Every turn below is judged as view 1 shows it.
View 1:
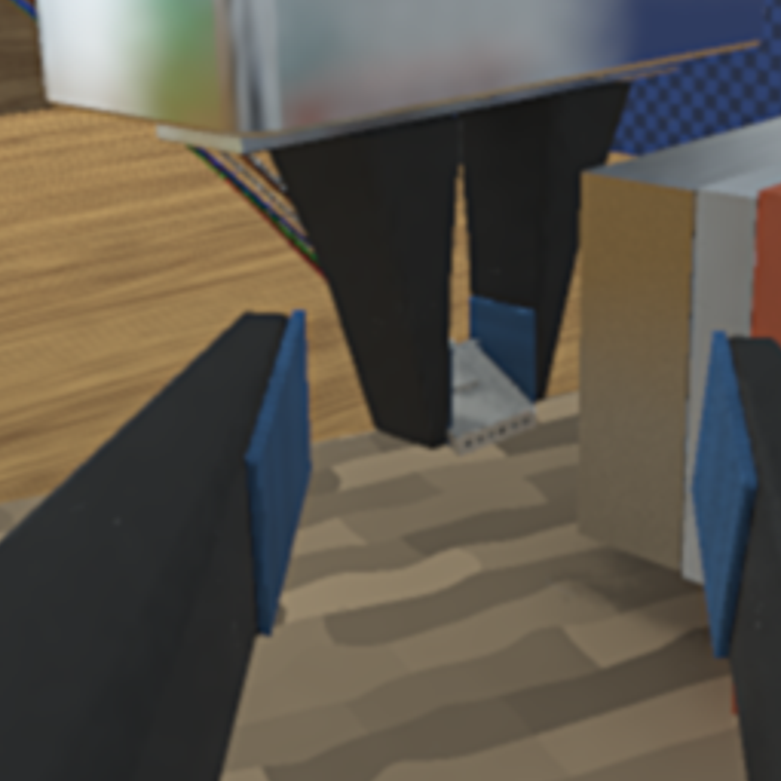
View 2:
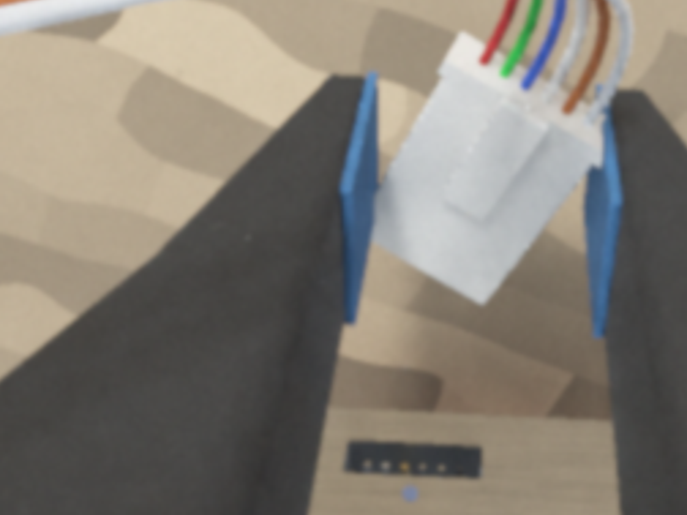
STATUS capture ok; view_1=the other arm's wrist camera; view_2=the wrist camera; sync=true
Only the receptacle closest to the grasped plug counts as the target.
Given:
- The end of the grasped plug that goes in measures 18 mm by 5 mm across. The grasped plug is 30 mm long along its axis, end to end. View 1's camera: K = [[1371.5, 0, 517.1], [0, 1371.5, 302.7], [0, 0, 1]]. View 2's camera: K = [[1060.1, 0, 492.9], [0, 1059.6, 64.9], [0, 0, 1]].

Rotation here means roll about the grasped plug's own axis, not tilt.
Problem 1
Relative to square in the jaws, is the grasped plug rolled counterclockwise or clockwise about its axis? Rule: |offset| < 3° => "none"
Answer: Counterclockwise

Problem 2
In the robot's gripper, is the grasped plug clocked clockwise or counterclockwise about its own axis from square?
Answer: Counterclockwise
